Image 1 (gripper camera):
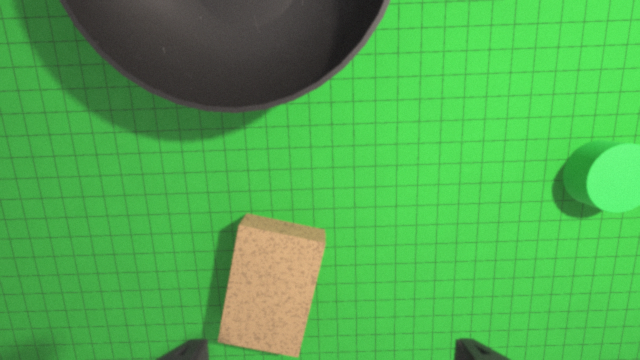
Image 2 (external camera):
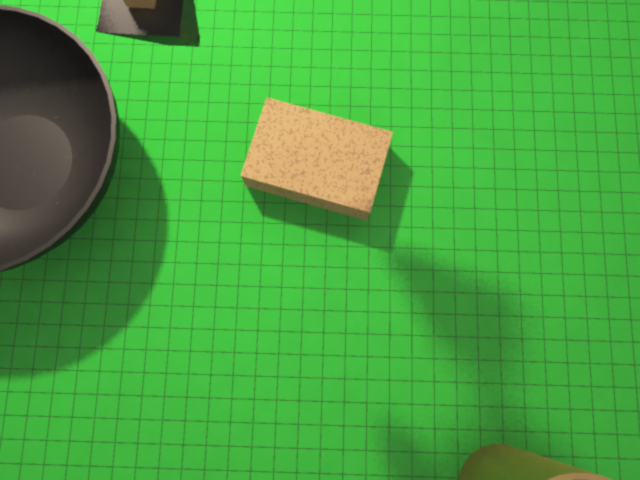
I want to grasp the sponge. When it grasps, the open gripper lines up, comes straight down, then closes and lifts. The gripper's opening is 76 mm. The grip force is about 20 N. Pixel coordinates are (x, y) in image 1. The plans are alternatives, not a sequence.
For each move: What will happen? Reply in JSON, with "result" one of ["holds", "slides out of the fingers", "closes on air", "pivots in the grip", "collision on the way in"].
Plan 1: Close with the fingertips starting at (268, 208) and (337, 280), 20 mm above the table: {"result": "slides out of the fingers"}
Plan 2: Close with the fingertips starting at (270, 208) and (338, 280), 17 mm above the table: {"result": "slides out of the fingers"}
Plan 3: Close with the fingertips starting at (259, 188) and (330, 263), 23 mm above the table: {"result": "slides out of the fingers"}
